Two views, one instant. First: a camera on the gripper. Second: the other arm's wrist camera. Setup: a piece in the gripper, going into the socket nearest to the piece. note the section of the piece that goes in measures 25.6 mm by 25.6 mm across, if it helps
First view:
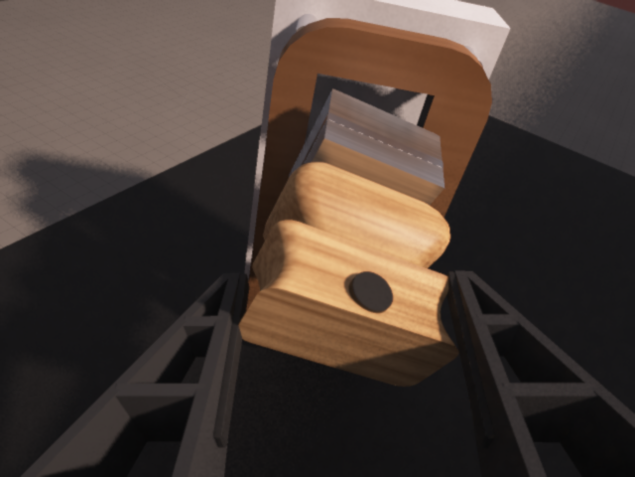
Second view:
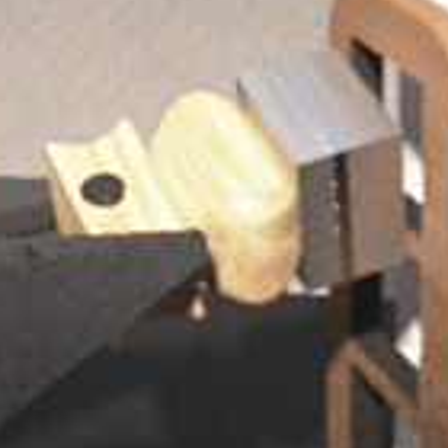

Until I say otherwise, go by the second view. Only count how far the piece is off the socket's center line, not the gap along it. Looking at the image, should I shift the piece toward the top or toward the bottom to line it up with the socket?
Shift it toward the top of the image.
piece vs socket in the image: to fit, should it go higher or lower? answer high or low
high
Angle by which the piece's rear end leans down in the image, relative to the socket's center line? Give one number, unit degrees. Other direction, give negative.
+7.0
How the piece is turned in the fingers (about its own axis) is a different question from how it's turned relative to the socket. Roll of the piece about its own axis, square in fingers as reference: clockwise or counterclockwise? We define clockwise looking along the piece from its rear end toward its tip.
clockwise
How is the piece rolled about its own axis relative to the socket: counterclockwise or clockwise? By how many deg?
clockwise, 13.1 degrees
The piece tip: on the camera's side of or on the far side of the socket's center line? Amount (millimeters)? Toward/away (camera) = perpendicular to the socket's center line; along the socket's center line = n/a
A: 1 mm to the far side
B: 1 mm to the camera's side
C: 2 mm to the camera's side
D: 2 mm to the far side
A
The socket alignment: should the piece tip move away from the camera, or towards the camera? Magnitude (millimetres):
towards, 1 mm
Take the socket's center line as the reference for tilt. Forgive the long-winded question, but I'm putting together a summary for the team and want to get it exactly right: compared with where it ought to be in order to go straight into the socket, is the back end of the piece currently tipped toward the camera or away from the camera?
Away
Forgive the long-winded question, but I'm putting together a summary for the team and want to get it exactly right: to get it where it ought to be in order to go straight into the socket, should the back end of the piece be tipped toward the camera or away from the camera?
Toward
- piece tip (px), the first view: (360, 152)
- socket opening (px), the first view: (362, 137)
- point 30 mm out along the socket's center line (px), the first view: (368, 216)
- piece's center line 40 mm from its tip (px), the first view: (349, 294)
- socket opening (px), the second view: (385, 133)
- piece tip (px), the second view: (373, 150)
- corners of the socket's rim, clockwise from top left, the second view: (350, 33), (423, 84), (421, 239), (350, 178)
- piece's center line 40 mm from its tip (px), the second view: (139, 223)
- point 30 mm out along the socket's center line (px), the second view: (212, 163)
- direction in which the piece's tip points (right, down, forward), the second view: [0.93, -0.25, 0.27]
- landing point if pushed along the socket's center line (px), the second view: (385, 148)
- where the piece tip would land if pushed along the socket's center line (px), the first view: (360, 147)
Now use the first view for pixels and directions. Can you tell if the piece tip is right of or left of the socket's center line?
left
